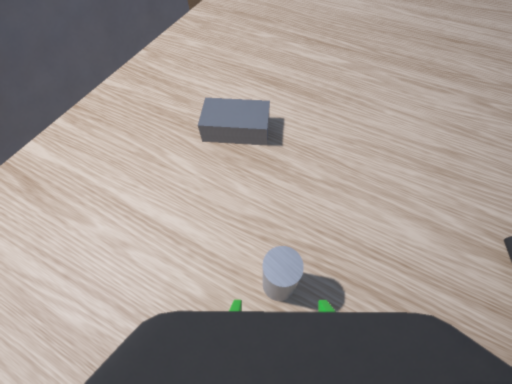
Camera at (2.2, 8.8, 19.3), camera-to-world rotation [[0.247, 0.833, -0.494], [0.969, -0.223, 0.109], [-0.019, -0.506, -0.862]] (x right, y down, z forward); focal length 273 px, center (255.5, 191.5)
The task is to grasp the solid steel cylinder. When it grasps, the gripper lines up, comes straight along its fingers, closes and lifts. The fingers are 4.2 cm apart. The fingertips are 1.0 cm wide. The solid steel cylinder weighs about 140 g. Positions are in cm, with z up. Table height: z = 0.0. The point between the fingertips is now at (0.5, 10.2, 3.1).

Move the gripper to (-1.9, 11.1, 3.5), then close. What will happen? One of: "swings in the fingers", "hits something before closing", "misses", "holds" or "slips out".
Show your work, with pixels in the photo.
Open fingertips: (246, 260) and (318, 260)
Their height above the table: 3.5 cm
Way in: clear.
The fingers overlap it by 1.6 cm from their tips.
Width at the pads: 2.1 cm
Once gripped, the pads press on it head-on.
Weight: about 140 g
Center of mass: (280, 275)
The pads can hold that.
Answer: holds

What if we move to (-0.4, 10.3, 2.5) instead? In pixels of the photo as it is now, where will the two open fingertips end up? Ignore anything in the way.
(240, 292) and (312, 293)

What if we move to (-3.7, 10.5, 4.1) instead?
(229, 232) and (299, 232)

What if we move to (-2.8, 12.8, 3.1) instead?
(269, 242) and (337, 242)
